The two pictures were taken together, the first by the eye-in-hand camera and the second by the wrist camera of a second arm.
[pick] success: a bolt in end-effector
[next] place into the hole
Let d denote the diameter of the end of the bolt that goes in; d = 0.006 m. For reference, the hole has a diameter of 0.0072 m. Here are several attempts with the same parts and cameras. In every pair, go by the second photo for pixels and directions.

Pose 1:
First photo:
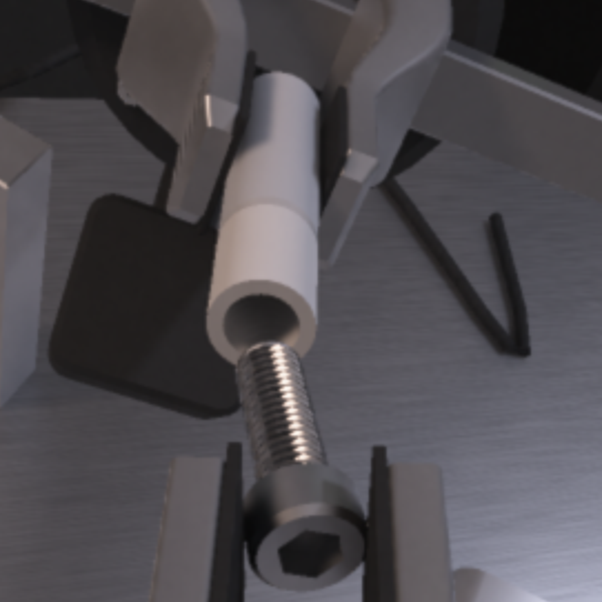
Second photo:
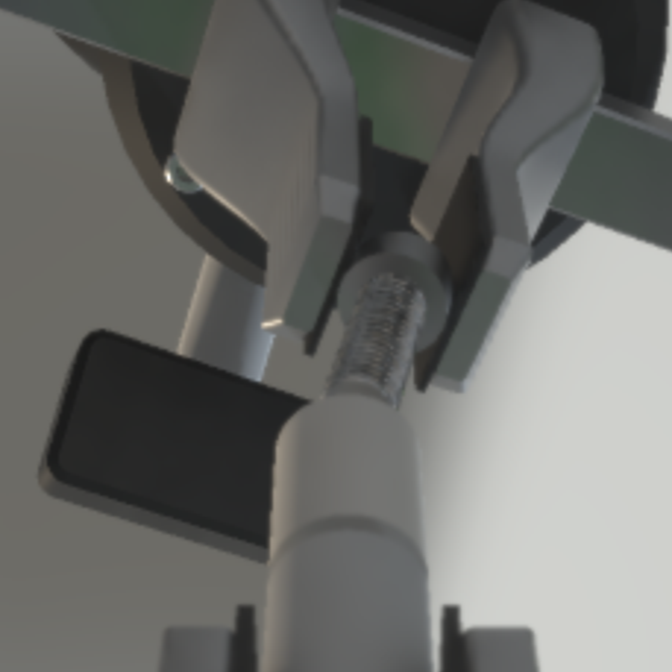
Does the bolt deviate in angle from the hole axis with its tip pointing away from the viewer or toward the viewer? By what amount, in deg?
Toward, 3°

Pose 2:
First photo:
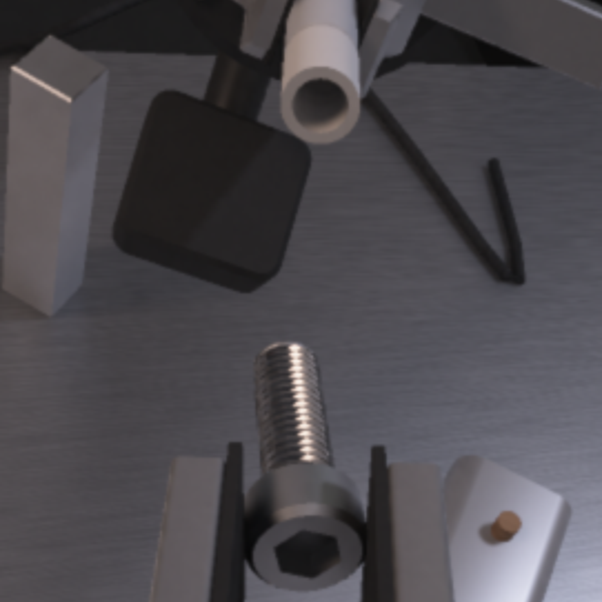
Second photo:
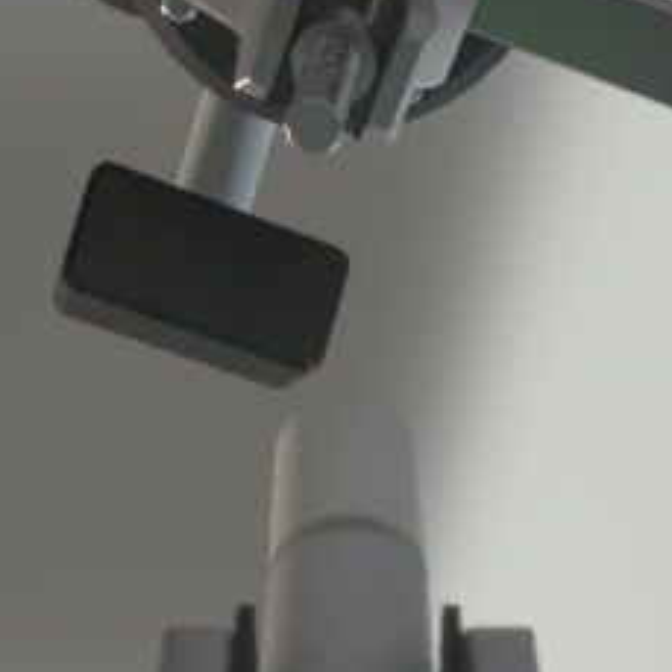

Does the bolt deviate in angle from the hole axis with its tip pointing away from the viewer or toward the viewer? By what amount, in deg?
Toward, 1°

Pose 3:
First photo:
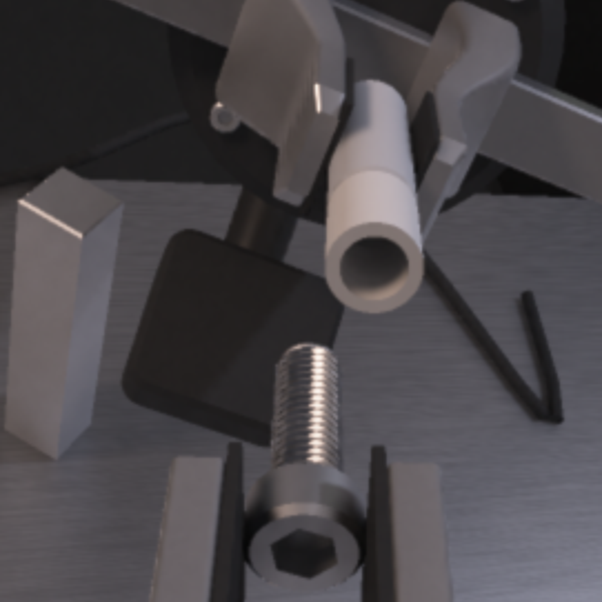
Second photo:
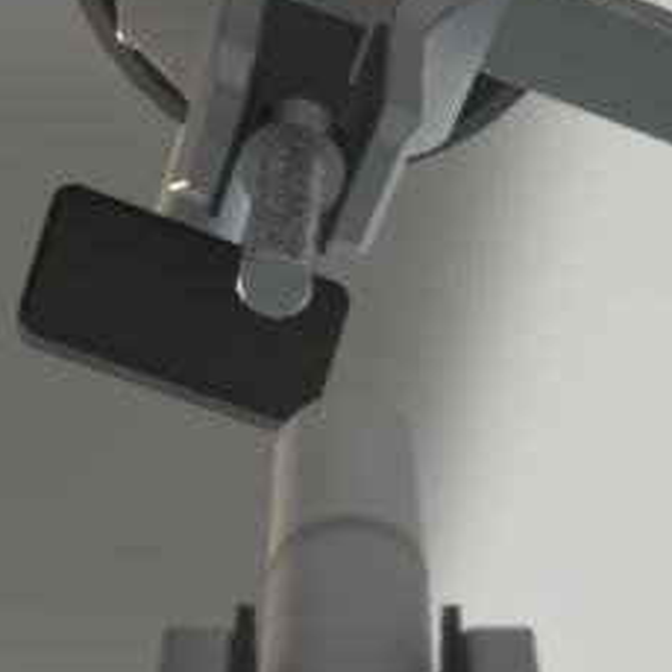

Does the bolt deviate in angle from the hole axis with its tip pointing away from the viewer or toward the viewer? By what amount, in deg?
Away, 5°

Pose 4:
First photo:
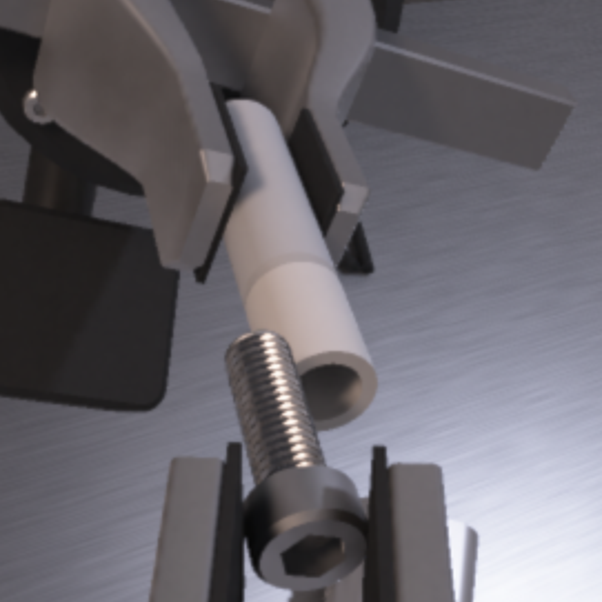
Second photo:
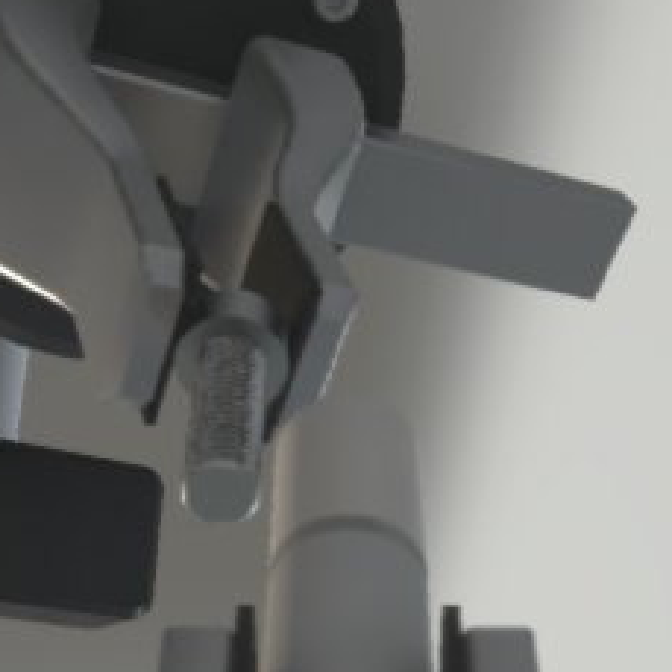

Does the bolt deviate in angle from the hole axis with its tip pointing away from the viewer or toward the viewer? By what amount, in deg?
0°
